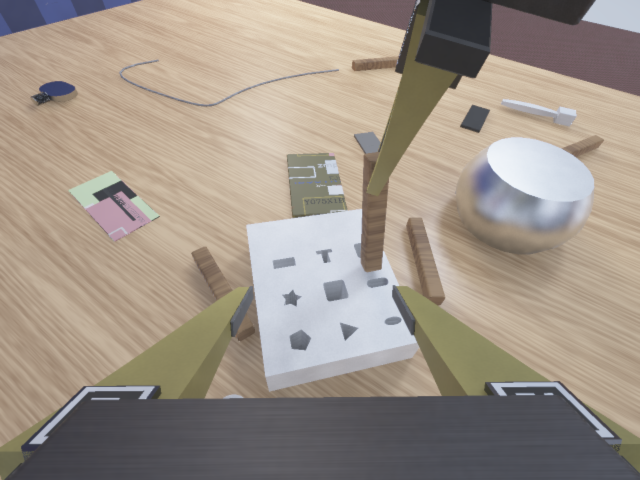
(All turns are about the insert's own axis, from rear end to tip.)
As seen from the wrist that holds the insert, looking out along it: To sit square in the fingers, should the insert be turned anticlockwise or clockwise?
Clockwise
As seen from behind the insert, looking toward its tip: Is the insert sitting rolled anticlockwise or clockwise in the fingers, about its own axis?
Anticlockwise
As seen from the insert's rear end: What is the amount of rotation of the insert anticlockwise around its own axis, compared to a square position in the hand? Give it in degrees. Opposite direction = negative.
31.3
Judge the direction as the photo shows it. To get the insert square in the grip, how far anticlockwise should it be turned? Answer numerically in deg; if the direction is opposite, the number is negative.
-31.3
